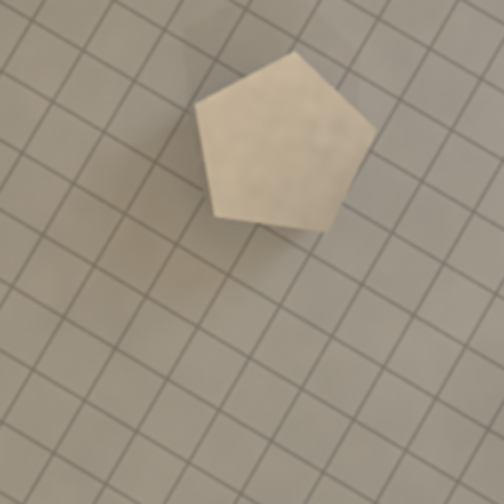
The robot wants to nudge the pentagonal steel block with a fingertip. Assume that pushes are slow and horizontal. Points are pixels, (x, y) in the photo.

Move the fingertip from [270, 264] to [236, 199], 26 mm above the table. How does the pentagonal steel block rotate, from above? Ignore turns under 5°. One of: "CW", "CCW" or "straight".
CW
